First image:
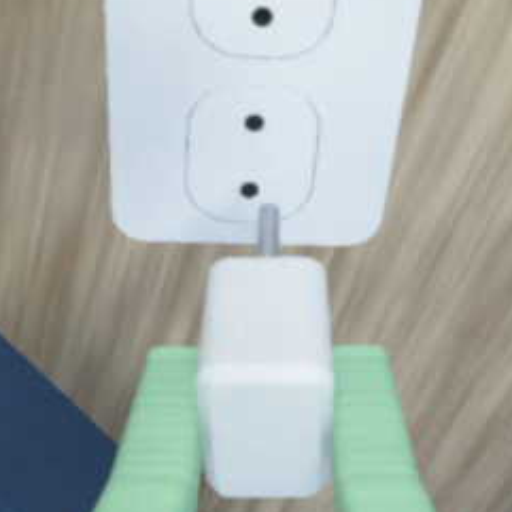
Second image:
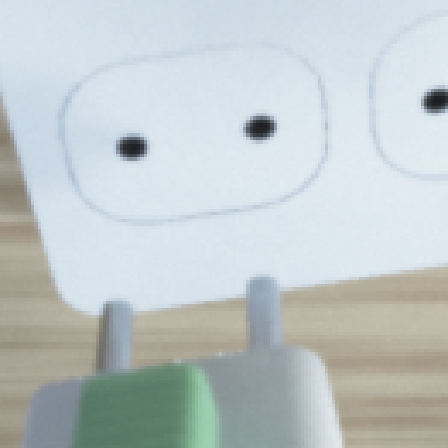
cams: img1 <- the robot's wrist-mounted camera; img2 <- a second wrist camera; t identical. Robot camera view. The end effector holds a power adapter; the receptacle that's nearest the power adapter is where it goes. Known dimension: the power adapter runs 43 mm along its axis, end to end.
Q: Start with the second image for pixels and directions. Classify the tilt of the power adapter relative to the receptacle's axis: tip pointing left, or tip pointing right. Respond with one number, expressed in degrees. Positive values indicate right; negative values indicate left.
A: 5

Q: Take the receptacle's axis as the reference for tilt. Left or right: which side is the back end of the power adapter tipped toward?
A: Left

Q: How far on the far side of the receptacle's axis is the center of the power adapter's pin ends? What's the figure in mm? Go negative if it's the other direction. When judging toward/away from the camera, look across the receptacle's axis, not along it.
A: 3.4

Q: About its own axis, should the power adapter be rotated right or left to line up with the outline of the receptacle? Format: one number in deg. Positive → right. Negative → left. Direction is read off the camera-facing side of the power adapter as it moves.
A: 5

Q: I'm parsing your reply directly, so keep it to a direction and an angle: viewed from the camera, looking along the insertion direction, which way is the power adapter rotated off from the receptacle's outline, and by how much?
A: counterclockwise 5°

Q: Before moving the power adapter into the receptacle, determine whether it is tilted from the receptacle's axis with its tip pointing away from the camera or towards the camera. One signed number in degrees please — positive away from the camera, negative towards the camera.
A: 3

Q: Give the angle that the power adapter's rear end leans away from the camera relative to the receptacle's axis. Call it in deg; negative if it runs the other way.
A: -3
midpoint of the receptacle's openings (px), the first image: (251, 157)
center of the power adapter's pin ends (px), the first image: (269, 244)
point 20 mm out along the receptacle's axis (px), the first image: (254, 207)
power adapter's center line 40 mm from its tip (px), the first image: (266, 424)
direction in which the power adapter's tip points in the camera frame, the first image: [0.00, -0.52, 0.86]
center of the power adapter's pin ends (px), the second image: (189, 296)
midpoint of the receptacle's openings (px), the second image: (196, 138)
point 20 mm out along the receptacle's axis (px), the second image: (208, 232)
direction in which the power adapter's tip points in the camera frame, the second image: [0.00, -0.52, 0.86]
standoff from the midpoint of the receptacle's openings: 27.8 mm
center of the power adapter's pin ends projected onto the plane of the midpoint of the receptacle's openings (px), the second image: (175, 158)
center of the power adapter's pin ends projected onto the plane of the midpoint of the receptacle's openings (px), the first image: (264, 170)

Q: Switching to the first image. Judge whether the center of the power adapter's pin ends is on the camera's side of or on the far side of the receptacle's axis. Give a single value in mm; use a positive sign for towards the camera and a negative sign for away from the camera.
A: -3.9

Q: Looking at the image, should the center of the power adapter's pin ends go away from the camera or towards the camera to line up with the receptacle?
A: towards

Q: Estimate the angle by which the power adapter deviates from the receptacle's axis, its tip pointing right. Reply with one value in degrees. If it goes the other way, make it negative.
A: 4

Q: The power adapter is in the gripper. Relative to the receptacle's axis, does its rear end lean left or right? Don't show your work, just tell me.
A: left
